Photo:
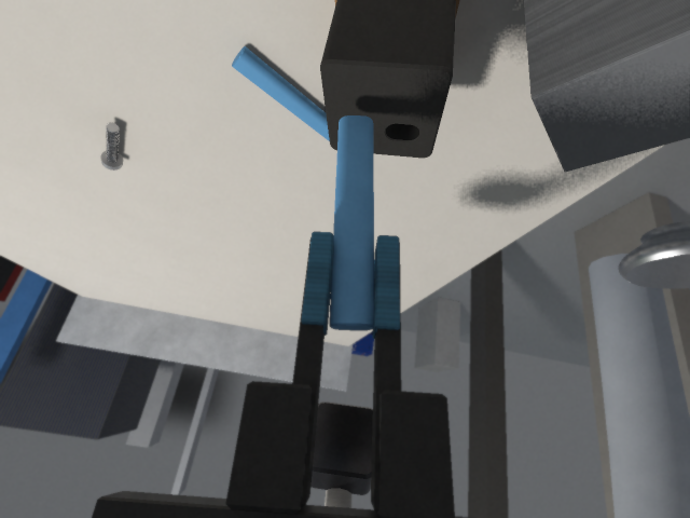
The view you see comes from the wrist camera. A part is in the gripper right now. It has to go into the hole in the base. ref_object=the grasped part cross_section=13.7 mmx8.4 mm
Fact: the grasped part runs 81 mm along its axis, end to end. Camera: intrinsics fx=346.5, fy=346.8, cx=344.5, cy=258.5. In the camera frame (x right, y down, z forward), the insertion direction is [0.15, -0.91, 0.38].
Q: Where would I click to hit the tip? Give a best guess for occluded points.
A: (355, 122)
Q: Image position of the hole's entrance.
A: (402, 133)
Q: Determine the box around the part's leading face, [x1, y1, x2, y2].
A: [340, 115, 371, 129]
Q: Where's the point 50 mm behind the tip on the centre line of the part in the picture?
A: (353, 235)
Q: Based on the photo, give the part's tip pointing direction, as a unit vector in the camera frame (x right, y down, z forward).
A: [0.03, -0.92, 0.40]
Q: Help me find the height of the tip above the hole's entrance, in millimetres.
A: 10 mm
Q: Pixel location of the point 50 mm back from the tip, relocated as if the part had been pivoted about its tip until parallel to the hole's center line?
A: (335, 234)
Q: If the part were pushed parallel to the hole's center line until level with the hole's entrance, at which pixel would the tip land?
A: (359, 104)
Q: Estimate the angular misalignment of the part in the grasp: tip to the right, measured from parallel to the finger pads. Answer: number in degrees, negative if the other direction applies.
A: -2.0
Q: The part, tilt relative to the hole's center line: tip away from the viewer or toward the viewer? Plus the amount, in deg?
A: away, 0.7°
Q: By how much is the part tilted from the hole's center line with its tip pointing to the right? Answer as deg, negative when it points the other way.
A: -7.1
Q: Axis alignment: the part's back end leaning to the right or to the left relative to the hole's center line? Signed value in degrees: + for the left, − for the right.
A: -7.1
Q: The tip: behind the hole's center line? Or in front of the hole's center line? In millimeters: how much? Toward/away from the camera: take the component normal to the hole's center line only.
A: in front, 13 mm
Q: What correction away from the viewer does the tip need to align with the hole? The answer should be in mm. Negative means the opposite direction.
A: 13
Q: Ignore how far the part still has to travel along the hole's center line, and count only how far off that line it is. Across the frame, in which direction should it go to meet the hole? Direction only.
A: right
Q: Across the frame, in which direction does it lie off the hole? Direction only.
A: left
